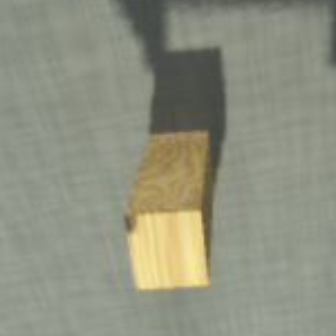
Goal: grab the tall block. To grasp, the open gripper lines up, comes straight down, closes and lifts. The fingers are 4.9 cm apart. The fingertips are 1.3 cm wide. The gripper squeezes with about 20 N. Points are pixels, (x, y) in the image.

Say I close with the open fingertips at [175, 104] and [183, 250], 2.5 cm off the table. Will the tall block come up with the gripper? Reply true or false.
true
